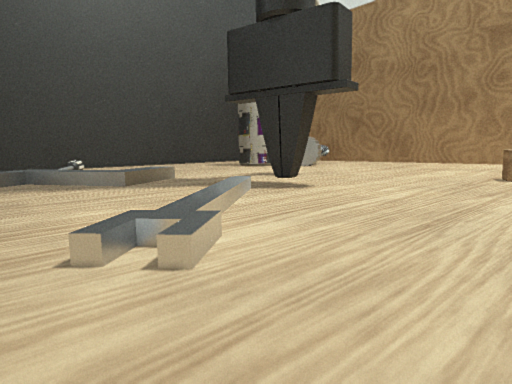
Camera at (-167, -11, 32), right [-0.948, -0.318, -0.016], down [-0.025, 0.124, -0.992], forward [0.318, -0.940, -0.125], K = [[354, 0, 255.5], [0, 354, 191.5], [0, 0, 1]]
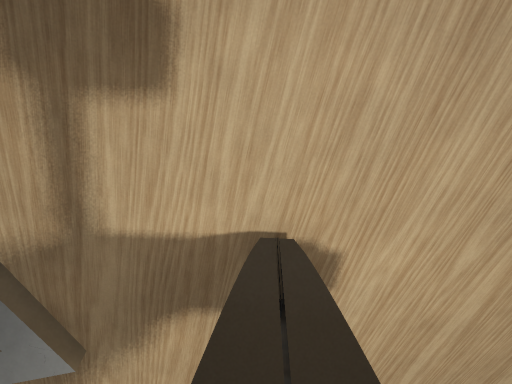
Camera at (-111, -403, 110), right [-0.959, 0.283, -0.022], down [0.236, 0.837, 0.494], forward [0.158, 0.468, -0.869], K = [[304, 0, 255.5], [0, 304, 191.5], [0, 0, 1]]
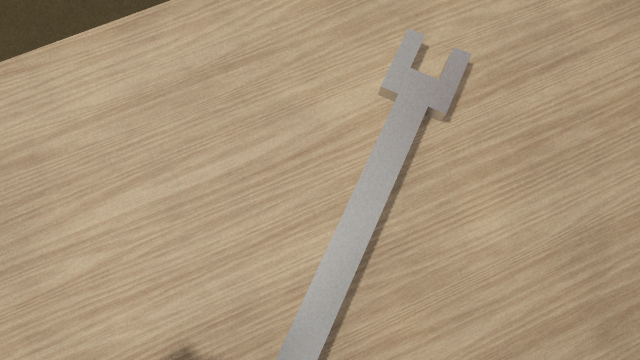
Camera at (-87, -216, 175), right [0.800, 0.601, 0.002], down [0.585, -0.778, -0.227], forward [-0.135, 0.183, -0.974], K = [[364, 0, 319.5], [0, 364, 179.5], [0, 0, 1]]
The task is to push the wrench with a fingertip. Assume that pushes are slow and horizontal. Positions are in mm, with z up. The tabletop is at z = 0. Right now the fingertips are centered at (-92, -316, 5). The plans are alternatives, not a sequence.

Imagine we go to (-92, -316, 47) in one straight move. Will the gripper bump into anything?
No

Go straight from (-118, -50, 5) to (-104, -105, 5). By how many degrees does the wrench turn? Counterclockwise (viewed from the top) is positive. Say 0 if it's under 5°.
0

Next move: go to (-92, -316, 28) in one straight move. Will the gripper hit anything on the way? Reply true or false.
false

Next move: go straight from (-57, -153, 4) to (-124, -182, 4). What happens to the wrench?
It slides, and turns counterclockwise by about 30° (seen from above).

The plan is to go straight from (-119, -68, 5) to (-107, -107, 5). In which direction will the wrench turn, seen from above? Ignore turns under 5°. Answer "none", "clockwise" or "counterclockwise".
none
